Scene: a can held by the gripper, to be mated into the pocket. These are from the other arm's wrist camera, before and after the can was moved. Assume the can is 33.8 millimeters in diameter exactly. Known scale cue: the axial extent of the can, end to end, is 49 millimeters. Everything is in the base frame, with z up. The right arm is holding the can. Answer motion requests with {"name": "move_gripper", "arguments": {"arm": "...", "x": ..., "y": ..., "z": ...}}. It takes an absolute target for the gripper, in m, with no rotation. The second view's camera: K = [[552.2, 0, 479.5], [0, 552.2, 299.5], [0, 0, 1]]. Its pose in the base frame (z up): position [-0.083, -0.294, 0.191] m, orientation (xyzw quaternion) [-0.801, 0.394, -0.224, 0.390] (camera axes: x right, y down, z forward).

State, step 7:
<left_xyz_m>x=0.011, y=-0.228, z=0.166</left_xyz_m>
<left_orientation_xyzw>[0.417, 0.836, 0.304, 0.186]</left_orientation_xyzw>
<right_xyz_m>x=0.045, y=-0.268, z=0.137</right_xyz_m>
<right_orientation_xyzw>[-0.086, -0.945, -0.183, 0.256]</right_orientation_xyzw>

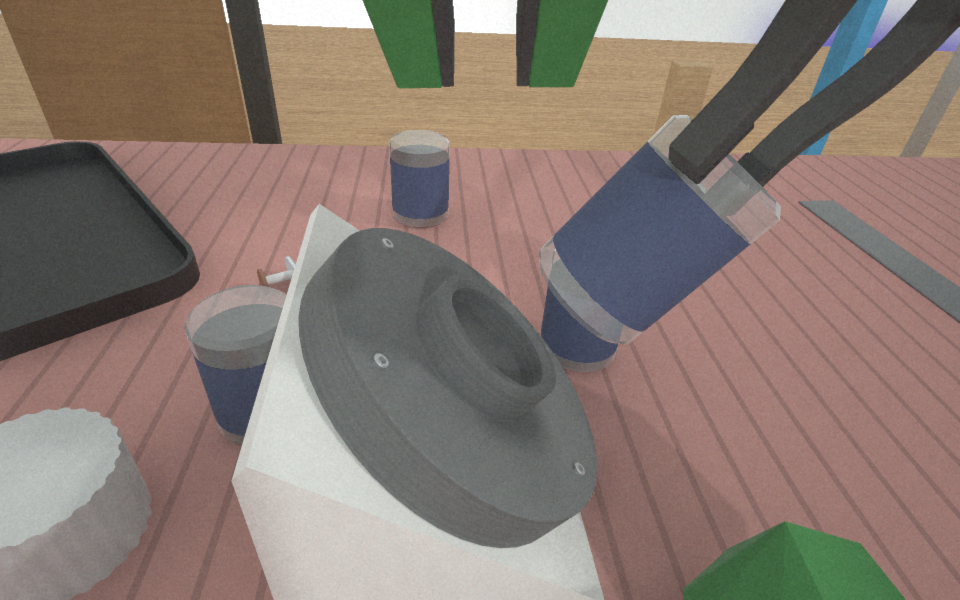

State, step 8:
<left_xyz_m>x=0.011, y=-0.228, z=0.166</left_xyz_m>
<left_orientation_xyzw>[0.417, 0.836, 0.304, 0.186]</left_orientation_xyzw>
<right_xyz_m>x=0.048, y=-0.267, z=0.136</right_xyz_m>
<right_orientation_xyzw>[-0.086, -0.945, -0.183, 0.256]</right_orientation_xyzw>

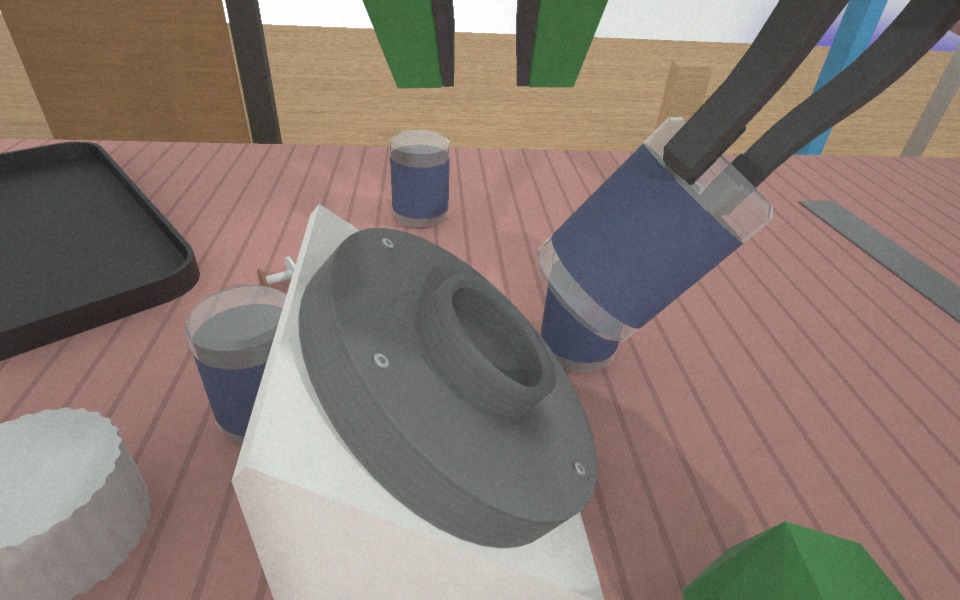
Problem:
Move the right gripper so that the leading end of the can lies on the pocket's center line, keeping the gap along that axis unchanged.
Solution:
{"name": "move_gripper", "arguments": {"arm": "right", "x": 0.050, "y": -0.261, "z": 0.139}}
